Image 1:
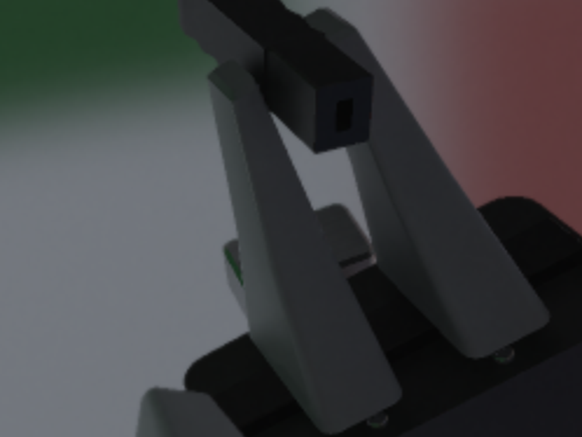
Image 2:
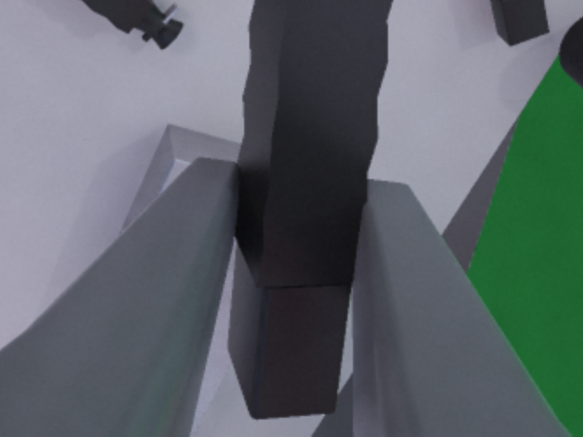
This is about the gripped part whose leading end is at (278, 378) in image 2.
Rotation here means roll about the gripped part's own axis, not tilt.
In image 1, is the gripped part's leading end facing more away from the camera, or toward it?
Toward

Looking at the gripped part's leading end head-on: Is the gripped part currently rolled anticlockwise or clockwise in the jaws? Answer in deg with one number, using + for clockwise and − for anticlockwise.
20

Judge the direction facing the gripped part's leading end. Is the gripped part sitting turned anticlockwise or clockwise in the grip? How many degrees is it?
Clockwise, 20°

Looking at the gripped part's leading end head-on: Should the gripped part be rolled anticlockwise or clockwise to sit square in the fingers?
Anticlockwise

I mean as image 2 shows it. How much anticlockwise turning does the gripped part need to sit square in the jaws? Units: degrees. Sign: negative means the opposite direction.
-20
